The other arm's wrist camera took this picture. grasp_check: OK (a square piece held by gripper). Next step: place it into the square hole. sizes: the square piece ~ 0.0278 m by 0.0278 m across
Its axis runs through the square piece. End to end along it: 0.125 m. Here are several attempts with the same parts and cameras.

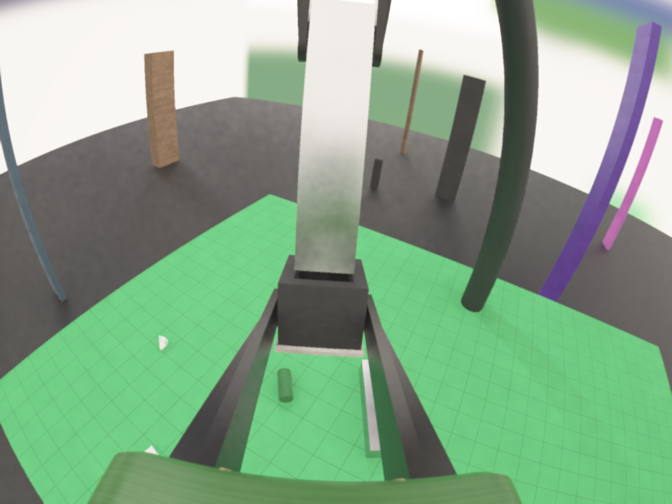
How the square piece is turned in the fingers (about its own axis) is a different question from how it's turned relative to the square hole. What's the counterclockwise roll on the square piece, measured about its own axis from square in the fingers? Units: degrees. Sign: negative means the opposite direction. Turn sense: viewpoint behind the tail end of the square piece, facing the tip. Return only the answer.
0
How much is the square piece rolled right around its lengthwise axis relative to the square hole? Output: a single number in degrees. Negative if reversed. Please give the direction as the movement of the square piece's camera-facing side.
0
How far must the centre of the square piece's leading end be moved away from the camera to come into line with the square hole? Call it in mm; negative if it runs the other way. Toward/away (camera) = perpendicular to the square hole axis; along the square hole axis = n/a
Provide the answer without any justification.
0
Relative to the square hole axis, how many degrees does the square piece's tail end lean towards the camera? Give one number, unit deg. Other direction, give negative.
0
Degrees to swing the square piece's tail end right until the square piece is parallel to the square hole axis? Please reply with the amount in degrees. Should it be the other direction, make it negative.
0
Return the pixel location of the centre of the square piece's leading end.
(324, 262)

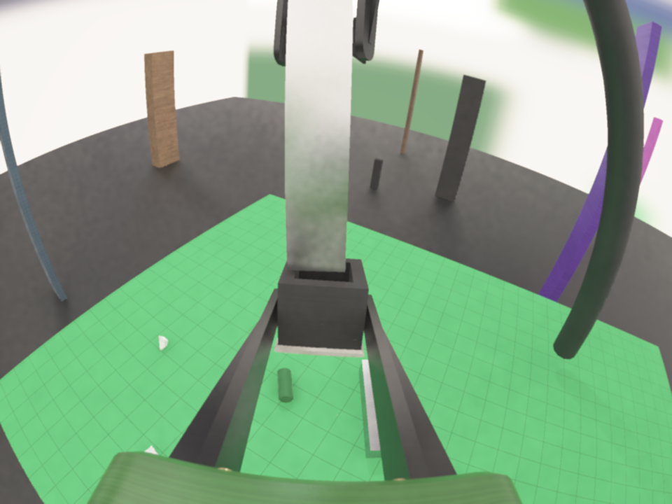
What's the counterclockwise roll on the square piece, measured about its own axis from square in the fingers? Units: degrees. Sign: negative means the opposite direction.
24
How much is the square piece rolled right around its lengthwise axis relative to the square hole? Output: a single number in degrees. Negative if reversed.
-2
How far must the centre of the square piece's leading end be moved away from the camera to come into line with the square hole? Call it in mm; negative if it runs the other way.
-4
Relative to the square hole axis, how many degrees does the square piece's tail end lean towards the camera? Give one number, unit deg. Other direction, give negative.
3
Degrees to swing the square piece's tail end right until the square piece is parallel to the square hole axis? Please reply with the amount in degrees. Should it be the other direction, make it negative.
3
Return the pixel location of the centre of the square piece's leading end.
(318, 259)

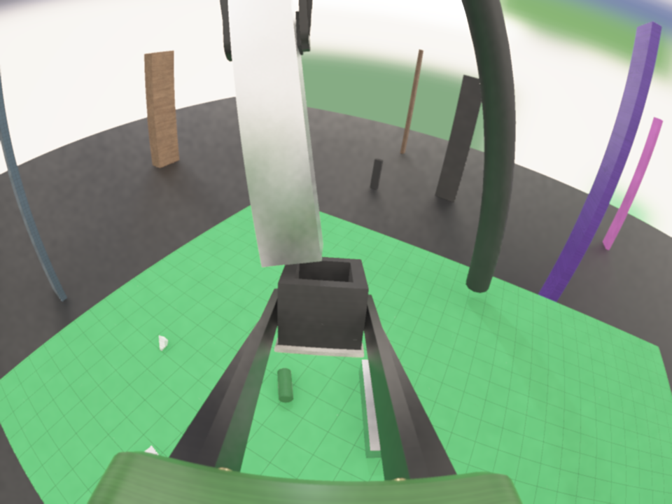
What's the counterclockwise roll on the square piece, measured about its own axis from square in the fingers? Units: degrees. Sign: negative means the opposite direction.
0
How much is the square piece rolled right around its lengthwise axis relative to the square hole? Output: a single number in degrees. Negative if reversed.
0
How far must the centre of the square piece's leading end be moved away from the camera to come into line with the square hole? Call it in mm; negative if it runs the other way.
2
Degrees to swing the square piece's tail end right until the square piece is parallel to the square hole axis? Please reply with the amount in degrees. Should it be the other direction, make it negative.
10
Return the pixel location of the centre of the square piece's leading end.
(294, 254)

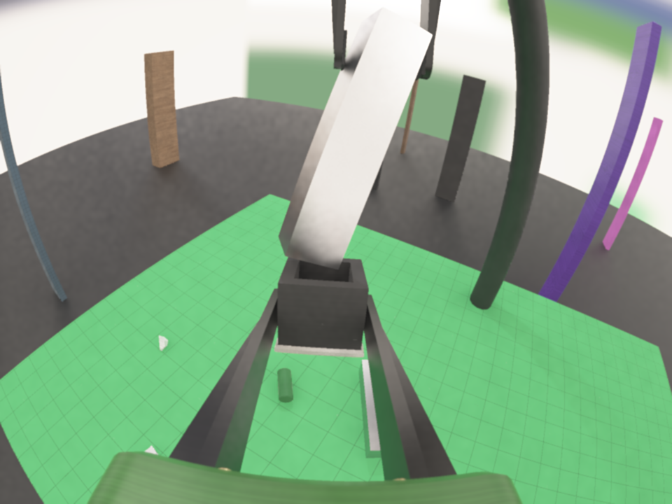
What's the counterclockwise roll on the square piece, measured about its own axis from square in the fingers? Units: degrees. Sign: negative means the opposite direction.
16
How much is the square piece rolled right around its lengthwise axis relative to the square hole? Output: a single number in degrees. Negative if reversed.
16
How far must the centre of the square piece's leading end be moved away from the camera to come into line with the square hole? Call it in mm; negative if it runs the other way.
-5
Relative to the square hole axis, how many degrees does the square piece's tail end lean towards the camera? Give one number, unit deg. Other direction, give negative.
0
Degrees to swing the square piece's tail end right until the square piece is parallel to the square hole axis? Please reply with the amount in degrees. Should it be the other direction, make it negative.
-17
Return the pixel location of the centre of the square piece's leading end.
(306, 252)

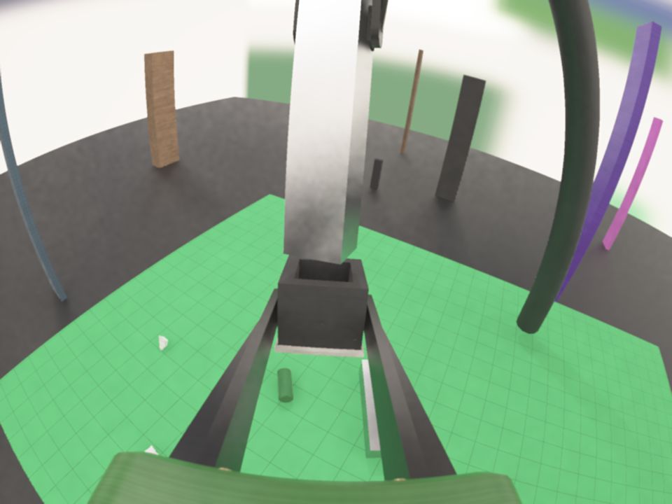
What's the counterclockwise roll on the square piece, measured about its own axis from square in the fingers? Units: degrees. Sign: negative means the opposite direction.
-4
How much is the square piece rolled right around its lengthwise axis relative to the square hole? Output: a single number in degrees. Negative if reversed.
-19
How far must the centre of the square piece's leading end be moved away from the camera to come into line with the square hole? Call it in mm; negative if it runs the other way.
4
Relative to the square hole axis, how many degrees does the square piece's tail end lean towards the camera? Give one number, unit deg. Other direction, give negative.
0
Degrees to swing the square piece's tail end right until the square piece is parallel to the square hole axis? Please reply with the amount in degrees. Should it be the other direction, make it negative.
0
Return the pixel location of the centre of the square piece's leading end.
(321, 250)

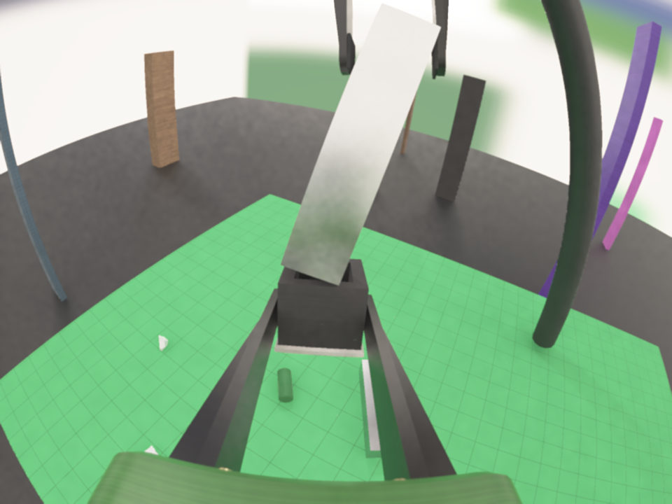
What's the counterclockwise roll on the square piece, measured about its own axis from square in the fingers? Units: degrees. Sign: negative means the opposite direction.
13
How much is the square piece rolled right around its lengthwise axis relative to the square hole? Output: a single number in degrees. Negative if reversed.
0
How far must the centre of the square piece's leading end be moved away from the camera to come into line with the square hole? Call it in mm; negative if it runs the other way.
6
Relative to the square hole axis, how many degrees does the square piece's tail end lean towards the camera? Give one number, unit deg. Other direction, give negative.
-1
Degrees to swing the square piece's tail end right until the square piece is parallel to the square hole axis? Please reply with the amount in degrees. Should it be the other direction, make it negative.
-17
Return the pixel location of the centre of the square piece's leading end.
(311, 265)
